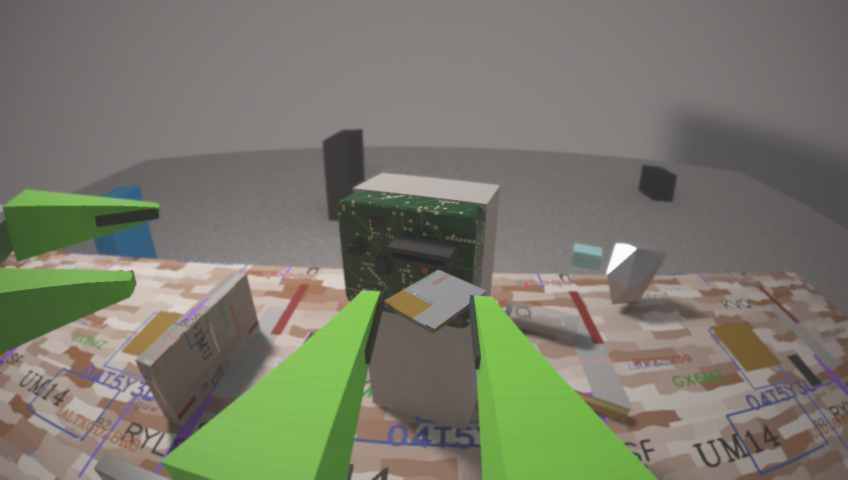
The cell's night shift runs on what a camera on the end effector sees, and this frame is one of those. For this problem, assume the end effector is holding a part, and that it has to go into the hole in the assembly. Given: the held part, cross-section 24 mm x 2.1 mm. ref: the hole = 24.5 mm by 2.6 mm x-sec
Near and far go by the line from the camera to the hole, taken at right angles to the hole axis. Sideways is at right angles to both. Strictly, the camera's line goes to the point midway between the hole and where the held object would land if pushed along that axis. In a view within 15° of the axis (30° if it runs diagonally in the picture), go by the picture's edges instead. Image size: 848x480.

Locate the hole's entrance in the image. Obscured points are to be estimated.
(417, 259)
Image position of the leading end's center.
(461, 281)
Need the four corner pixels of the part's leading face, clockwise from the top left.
(438, 269), (486, 290), (486, 295), (438, 273)
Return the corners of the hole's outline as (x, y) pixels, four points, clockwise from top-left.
(391, 251), (444, 261), (443, 266), (391, 257)
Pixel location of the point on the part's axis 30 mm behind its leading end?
(410, 314)
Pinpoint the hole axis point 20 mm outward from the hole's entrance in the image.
(398, 280)
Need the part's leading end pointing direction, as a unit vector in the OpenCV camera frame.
[0.66, -0.31, 0.68]
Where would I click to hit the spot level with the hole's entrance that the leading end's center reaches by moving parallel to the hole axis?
(467, 272)
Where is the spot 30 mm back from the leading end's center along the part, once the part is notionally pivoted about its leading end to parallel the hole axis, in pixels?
(437, 323)
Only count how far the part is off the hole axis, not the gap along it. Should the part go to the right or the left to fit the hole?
It should go to the left.
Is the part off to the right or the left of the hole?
It's off to the right.
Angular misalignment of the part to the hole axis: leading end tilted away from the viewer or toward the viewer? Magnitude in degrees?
toward, 11°
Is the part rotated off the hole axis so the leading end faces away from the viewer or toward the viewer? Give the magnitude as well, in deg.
toward, 11°
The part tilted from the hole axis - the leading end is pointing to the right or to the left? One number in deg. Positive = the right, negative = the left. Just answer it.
17
